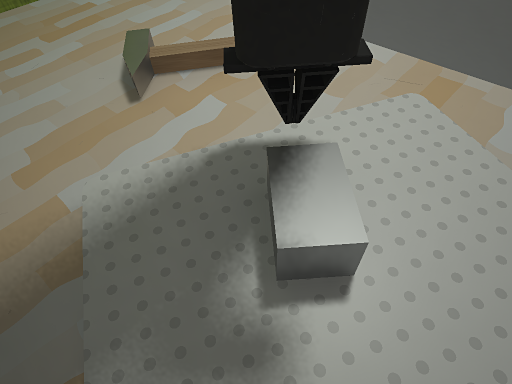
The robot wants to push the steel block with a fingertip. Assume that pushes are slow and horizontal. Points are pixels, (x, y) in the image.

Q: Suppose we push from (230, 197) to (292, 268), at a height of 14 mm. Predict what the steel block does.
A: It slides, and turns counterclockwise by about 25° (seen from above).
